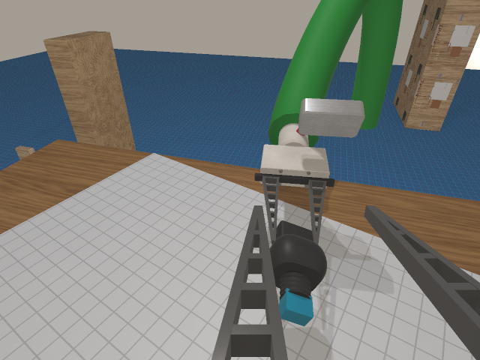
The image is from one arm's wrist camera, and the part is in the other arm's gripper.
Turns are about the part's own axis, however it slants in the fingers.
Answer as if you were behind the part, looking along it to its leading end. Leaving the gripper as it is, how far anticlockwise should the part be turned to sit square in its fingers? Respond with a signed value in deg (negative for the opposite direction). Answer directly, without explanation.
-19
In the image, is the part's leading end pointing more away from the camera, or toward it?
toward
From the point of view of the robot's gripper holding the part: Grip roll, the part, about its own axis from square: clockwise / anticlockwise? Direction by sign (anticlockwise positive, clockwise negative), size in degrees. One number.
19
